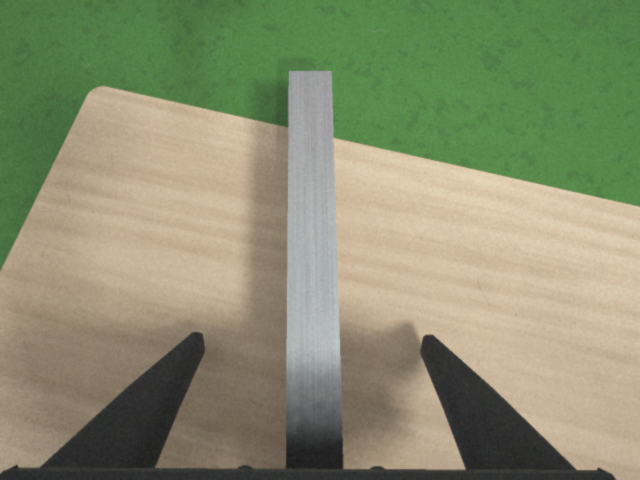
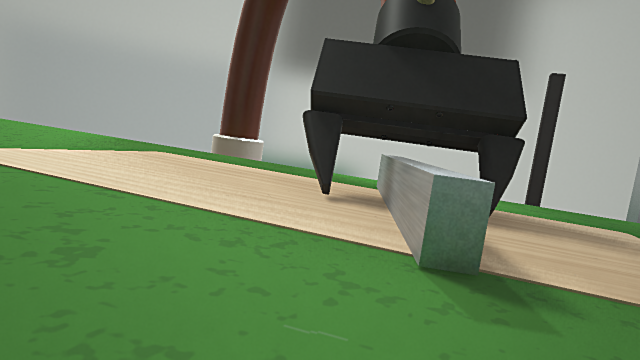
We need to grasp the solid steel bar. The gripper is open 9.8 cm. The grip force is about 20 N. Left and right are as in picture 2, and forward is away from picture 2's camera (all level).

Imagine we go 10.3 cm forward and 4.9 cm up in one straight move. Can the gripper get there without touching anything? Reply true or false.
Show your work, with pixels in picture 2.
Path of the gripper's tip: [405, 202] to [389, 129]
Height above the table: 0.6 cm to 5.5 cm
Nothing is in the way.
Answer: true
